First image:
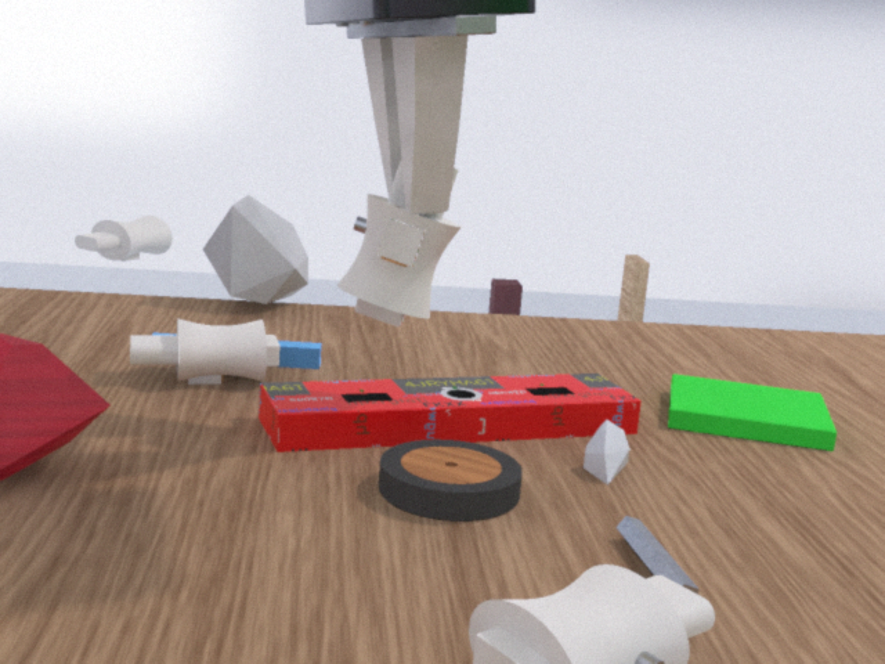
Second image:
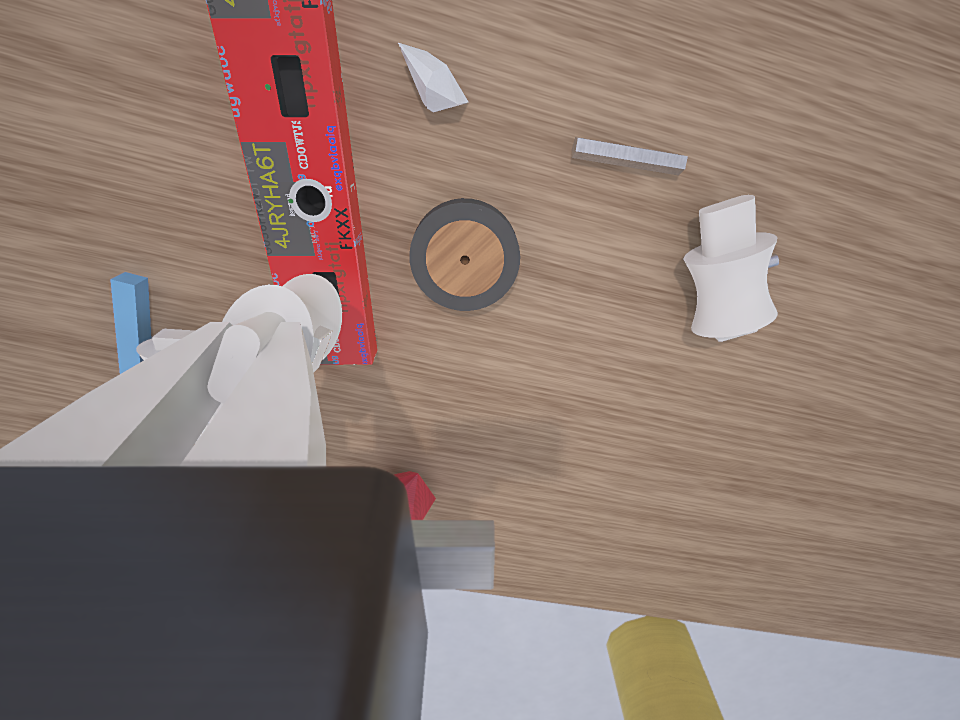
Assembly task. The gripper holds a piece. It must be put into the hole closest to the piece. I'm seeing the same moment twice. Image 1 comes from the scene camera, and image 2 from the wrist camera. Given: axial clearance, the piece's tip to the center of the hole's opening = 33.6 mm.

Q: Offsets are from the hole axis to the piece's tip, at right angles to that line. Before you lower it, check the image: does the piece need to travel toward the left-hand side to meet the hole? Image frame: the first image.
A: Yes

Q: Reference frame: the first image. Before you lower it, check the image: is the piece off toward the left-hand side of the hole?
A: No

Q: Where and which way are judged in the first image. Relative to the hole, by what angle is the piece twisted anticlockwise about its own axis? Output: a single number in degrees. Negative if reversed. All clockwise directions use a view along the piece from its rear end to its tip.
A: -25

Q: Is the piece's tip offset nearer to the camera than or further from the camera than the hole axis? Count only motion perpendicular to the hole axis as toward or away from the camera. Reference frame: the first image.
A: nearer

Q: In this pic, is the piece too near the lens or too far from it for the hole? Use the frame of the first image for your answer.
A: Too near

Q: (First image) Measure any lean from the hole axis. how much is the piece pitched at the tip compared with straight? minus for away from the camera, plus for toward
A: +2°

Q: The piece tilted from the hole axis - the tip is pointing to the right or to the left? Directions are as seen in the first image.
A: left

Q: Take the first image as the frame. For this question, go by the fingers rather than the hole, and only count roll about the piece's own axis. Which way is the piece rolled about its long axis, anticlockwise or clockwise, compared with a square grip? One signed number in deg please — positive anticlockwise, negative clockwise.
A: -25

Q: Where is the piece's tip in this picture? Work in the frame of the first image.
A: (378, 317)

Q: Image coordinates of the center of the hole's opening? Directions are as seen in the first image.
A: (367, 397)

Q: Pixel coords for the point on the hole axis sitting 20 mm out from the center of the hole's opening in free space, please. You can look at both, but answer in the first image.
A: (370, 349)

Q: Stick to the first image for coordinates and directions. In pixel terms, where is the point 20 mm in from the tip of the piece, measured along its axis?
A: (394, 269)

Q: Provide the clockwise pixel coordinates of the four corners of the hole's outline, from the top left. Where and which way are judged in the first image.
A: (339, 394), (386, 392), (394, 400), (346, 402)

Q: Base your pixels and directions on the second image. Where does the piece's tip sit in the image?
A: (309, 320)

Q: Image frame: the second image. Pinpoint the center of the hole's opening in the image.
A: (327, 292)

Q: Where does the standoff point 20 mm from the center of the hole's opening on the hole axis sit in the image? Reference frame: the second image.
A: (314, 310)

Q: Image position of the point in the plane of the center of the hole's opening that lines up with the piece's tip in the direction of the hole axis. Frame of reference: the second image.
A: (331, 288)

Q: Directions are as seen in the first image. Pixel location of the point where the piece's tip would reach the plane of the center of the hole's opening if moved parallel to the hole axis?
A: (372, 399)
